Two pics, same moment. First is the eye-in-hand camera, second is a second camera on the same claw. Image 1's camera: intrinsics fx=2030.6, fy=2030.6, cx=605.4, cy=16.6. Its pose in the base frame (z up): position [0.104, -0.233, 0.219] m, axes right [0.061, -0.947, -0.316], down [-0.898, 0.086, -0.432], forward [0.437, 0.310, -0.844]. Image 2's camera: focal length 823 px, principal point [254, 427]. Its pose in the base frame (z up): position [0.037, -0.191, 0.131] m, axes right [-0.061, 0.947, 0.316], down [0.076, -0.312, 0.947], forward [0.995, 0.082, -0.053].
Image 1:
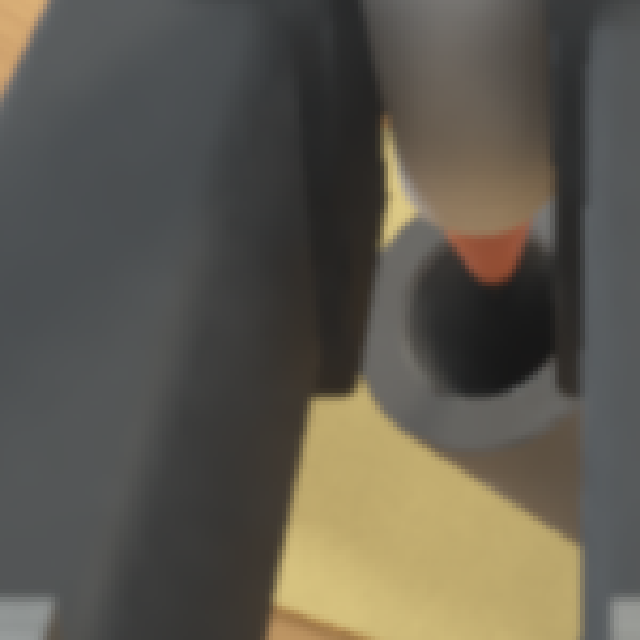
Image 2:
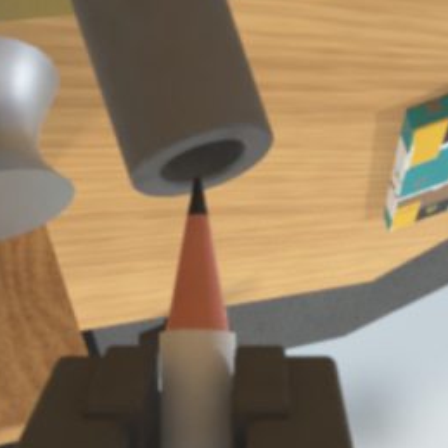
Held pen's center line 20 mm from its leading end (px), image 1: [481, 171]
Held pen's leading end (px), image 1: [496, 290]
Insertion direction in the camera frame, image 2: [-0.32, -0.95, 0.05]
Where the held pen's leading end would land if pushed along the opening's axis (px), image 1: [502, 295]
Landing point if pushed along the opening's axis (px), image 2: [195, 170]
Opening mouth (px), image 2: [203, 164]
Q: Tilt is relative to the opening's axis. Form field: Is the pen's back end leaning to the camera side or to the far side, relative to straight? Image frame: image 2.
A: The back end leans 2° to the far side.
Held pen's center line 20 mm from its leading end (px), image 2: [197, 320]
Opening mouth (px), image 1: [484, 311]
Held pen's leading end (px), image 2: [197, 178]
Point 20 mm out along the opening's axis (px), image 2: [249, 299]
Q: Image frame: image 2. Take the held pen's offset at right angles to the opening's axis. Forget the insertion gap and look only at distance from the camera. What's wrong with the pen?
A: Too far from the camera.
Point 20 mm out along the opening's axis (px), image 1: [370, 215]
